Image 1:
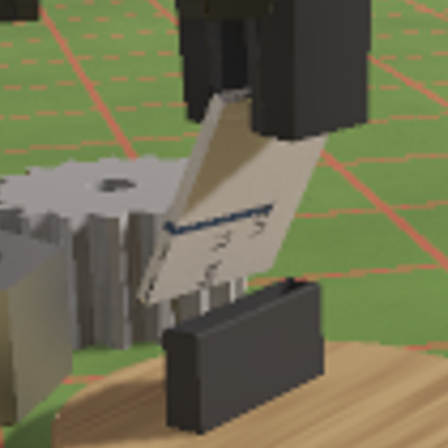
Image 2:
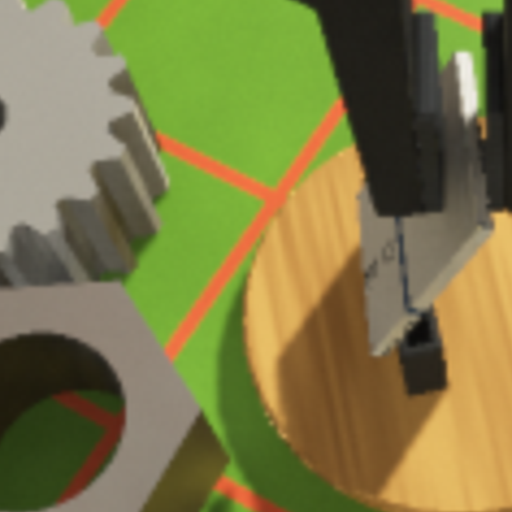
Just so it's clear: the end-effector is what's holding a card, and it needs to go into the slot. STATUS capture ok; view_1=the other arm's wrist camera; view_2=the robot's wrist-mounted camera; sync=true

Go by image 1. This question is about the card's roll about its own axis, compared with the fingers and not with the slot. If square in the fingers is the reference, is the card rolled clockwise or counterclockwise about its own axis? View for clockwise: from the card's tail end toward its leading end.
counterclockwise
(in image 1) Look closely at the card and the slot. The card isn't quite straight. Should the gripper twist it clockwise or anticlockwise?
anticlockwise
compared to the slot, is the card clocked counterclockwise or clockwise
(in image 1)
clockwise
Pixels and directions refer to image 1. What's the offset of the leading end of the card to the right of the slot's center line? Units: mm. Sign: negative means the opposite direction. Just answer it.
-5.2
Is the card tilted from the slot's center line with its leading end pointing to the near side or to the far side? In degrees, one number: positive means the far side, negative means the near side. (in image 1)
19
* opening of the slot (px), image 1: (244, 304)
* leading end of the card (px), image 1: (205, 283)
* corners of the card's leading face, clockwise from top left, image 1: (136, 296), (260, 261), (270, 270), (146, 306)
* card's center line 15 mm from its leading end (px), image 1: (241, 194)
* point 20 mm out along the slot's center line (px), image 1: (239, 160)
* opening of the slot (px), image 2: (401, 260)
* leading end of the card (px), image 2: (370, 274)
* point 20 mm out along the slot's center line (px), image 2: (389, 184)
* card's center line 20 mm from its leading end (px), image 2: (432, 194)
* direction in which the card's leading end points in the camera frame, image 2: [-0.42, 0.39, 0.82]
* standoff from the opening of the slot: 3.1 mm
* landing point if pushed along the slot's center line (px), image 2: (372, 285)
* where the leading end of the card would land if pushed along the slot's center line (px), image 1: (206, 304)
